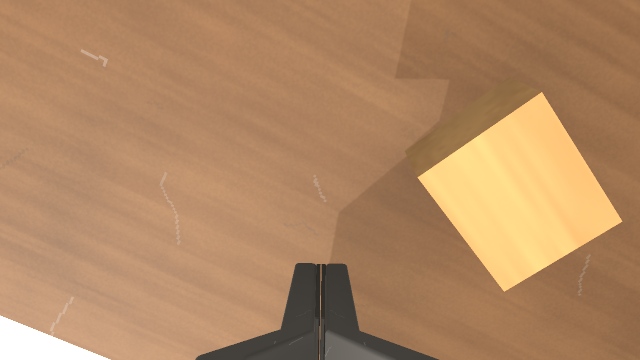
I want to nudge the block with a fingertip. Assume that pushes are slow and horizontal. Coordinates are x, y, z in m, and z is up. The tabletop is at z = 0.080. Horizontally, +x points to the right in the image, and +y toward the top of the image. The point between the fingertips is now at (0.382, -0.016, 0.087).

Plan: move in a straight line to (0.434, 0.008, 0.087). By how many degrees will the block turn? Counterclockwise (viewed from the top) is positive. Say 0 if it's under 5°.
41

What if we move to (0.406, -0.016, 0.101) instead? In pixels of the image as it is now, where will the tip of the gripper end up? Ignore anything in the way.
(418, 333)

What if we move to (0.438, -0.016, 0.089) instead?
(536, 305)
